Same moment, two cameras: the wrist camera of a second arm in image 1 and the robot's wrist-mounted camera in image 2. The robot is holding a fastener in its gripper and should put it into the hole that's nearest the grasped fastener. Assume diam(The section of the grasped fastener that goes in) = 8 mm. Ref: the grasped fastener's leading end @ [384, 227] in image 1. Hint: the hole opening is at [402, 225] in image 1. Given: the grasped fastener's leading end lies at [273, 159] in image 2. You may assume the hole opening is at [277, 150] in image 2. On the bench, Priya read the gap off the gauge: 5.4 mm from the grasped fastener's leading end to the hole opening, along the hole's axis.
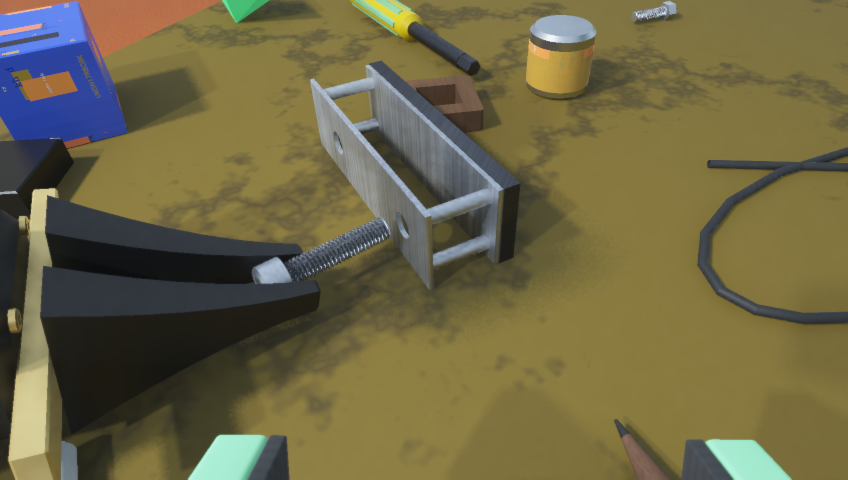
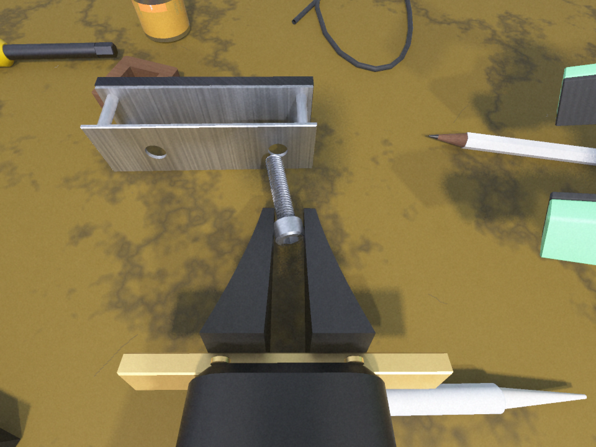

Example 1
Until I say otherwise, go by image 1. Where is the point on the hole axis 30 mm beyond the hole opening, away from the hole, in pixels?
[313, 257]
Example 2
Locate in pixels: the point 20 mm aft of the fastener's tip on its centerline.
[329, 254]
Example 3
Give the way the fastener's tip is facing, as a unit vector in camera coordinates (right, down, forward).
[0.80, -0.42, 0.44]
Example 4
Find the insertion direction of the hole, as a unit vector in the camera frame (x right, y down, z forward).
[0.88, -0.33, 0.34]
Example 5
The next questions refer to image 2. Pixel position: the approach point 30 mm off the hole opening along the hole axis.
[279, 204]
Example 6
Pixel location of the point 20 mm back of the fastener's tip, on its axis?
[281, 194]
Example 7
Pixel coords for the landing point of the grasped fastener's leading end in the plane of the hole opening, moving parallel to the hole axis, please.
[273, 150]
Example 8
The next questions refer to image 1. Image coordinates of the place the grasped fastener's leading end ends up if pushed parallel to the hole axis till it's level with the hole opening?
[399, 222]
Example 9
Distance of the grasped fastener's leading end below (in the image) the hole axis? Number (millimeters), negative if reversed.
-1
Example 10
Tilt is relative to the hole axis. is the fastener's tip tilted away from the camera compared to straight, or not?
yes
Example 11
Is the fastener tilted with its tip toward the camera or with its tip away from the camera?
It's tilted 7° with its tip away from the camera.
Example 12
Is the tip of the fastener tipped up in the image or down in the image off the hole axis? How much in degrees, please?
6° up
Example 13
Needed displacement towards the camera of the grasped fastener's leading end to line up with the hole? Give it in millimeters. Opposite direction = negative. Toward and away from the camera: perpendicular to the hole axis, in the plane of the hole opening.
2
